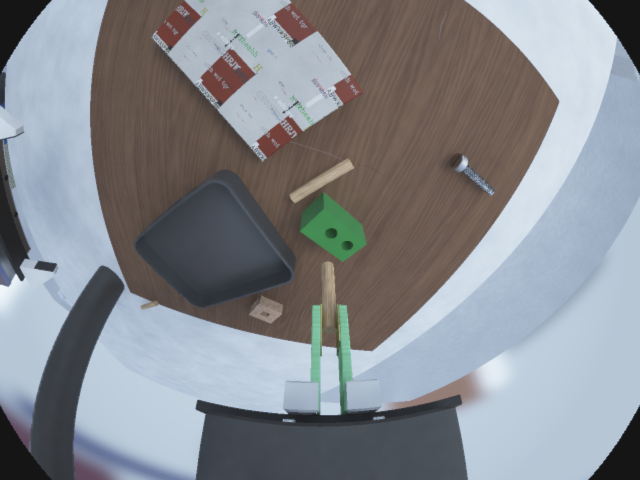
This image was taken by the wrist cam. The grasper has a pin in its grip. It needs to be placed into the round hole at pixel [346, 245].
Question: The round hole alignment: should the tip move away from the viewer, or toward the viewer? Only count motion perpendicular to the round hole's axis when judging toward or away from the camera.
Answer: toward

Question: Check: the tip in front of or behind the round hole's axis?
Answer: behind

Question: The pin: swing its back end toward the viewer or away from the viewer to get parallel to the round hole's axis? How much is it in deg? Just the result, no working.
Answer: 0.1 degrees toward
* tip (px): (327, 265)
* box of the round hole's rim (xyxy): [340, 240, 353, 250]
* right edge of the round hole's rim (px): (353, 245)
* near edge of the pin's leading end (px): (327, 261)
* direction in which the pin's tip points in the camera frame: [0.00, -0.62, 0.79]
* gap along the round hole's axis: 18 mm
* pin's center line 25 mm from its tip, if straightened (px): (328, 292)
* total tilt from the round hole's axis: 0.2 degrees
